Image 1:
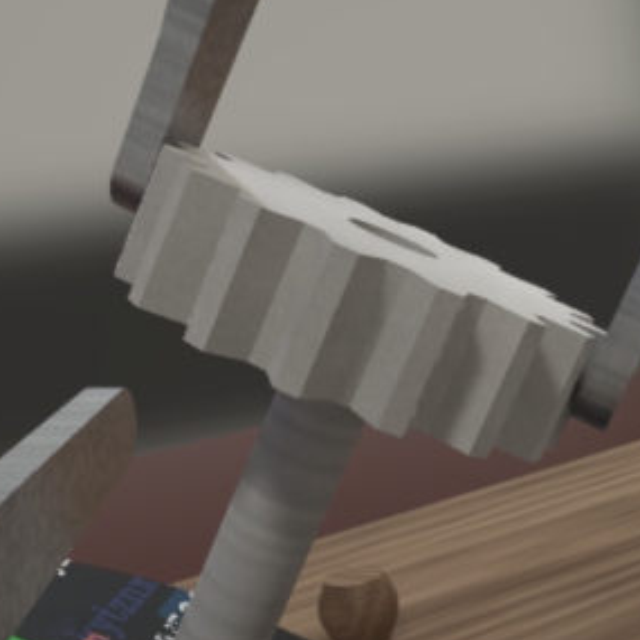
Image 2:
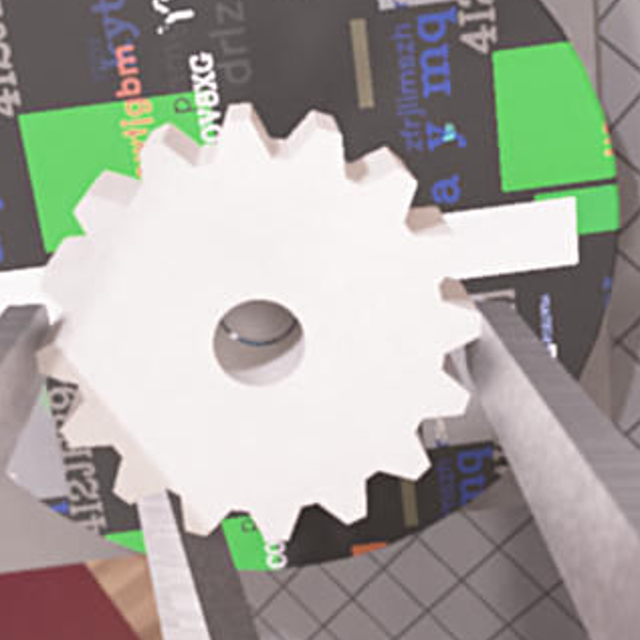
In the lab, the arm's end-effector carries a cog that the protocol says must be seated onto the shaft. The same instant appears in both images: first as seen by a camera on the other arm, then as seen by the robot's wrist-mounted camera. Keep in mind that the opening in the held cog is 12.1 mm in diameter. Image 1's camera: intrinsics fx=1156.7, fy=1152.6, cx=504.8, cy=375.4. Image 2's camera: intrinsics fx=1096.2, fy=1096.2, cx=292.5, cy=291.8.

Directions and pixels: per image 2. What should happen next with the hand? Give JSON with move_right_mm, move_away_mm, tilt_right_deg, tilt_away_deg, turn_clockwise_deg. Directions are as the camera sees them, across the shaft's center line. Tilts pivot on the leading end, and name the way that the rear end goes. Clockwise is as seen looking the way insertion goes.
{"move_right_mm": 0.0, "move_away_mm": 0.1, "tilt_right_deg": 0, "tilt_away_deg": 0, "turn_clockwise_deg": 0}
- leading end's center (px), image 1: (343, 355)
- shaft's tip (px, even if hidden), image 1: (342, 357)
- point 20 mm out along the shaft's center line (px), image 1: (405, 208)
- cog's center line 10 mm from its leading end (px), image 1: (375, 281)
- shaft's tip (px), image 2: (258, 305)
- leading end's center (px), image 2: (258, 305)
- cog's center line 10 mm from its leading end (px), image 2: (259, 328)
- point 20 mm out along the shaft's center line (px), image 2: (258, 355)
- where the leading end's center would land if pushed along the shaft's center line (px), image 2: (258, 305)
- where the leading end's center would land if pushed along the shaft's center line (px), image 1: (342, 357)
